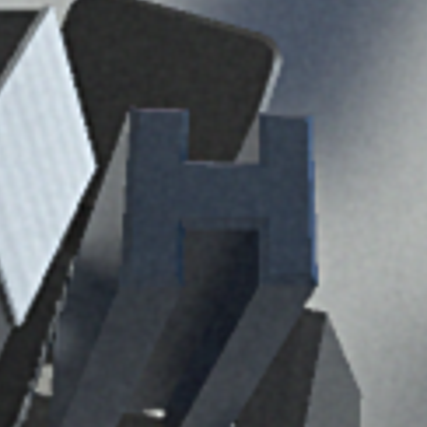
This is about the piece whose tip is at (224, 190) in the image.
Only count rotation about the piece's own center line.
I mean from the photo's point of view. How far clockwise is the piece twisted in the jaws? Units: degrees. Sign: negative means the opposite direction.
-13
